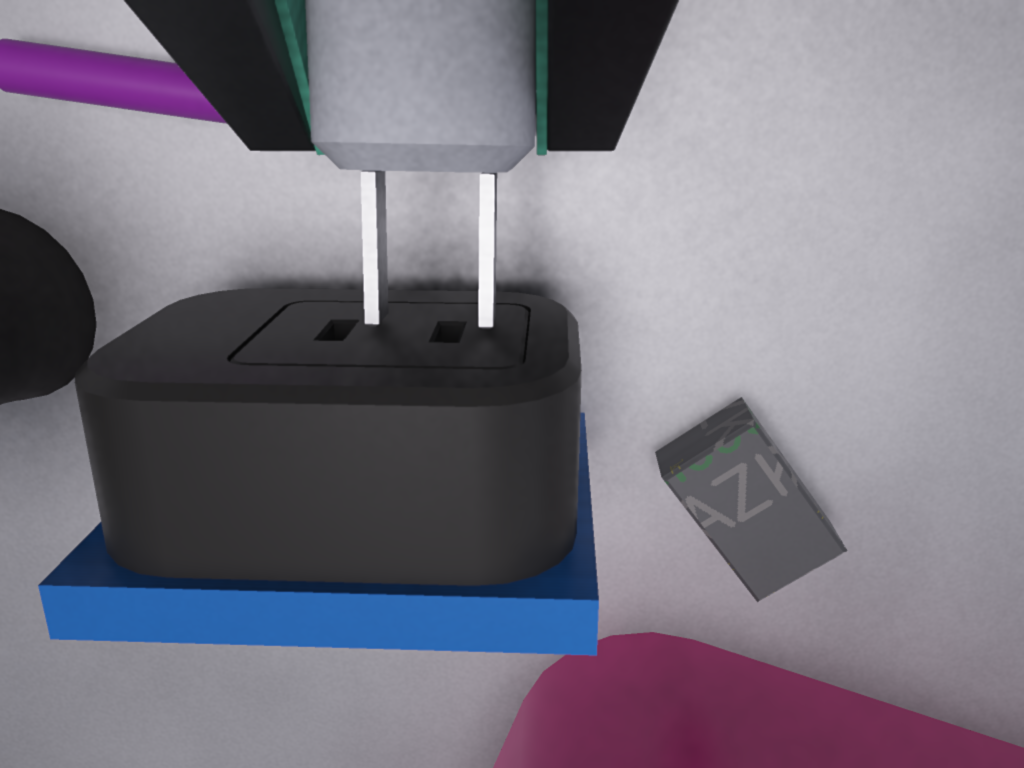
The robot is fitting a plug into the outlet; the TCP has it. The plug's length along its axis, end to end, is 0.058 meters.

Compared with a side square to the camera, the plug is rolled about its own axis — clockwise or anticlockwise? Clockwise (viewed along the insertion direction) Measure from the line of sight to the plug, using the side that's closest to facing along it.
Clockwise
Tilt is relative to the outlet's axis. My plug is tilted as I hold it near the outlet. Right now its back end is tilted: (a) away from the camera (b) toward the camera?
a
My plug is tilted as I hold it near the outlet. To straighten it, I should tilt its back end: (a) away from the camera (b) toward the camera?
b
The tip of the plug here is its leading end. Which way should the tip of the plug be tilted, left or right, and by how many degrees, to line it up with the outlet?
Right, 1.6 degrees
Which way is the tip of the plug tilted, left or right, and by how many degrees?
Left, 1.6 degrees
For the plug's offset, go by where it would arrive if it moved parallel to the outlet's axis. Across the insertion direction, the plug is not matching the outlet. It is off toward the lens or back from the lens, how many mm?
Back from the lens, 1 mm.
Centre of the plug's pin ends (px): (432, 322)
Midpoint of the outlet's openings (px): (392, 330)
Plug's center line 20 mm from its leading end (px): (430, 142)
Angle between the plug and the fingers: 40.8°
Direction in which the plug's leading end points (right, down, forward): [-0.02, 0.96, 0.26]
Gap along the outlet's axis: 0 mm
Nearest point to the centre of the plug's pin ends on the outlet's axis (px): (392, 326)
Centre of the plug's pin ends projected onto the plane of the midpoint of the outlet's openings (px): (432, 327)
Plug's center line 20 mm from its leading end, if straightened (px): (426, 142)
